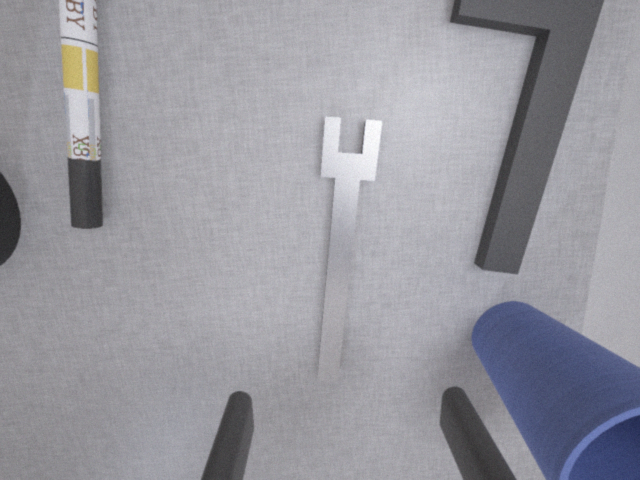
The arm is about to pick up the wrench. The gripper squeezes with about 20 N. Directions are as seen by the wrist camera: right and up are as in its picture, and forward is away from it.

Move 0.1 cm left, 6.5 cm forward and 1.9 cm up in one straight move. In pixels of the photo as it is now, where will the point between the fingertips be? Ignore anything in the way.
(337, 326)

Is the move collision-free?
Yes.

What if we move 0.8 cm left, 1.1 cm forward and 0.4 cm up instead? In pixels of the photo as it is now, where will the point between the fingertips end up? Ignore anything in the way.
(326, 387)

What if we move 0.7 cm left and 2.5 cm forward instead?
(329, 384)

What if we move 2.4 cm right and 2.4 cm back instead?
(420, 443)

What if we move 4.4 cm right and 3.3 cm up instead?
(450, 330)

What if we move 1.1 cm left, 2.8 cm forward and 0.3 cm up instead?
(319, 375)

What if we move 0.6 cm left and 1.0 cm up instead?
(332, 385)

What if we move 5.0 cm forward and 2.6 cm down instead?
(339, 411)

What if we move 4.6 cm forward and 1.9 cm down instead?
(340, 402)
